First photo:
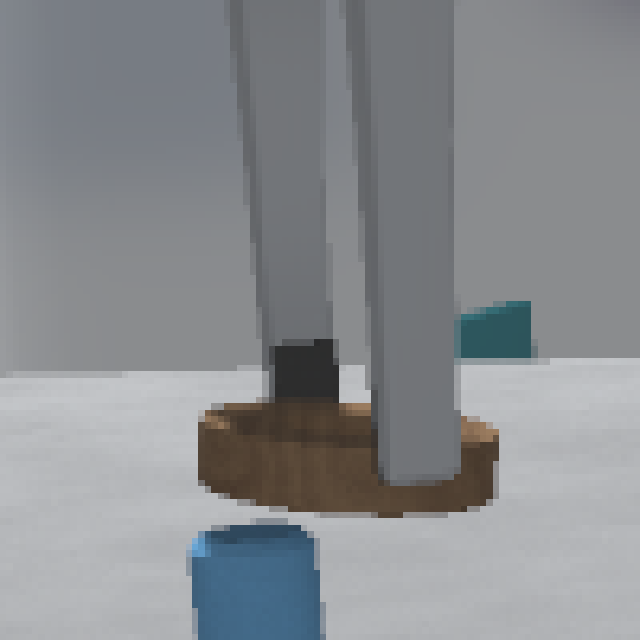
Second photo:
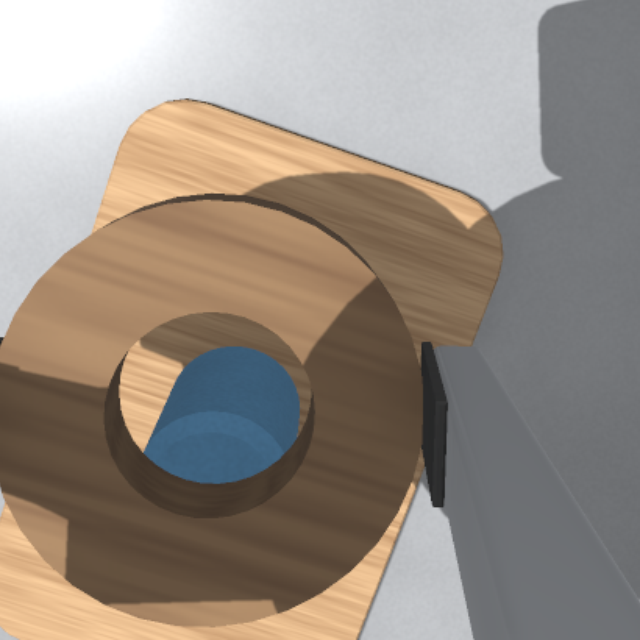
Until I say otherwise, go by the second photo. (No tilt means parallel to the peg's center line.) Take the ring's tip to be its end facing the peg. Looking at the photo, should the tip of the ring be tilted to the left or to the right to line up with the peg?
To the right.
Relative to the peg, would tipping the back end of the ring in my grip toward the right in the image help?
No
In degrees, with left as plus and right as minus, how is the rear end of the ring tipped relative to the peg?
-2°
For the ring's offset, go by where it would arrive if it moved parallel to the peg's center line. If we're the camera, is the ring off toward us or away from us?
toward us
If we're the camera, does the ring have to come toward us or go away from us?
away from us
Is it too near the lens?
Yes
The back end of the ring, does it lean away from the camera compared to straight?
No
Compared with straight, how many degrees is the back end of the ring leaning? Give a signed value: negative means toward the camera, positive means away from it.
-7°
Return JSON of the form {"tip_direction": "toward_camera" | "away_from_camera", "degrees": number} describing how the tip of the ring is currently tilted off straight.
{"tip_direction": "away_from_camera", "degrees": 7}
